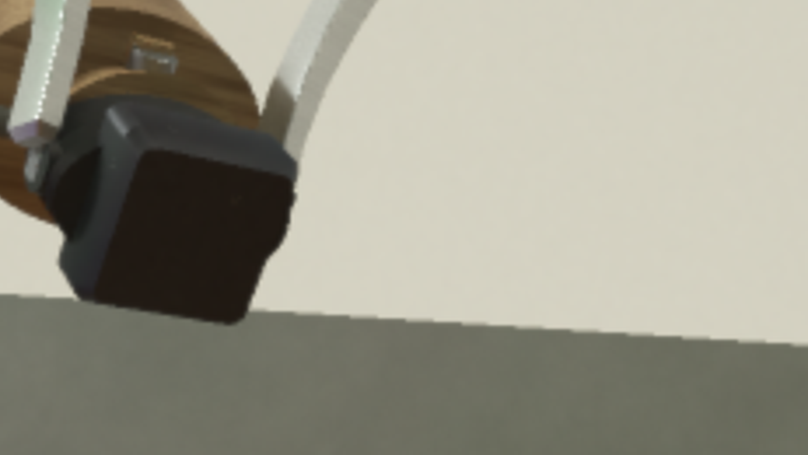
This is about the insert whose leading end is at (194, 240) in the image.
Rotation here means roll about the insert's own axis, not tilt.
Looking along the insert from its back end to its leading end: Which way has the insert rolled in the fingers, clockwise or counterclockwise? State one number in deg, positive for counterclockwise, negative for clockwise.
-12

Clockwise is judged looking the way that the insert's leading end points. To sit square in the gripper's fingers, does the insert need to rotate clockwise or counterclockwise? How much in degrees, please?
counterclockwise, 12°

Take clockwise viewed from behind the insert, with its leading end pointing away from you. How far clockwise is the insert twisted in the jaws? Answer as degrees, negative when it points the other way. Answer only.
+12

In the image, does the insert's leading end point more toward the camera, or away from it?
toward
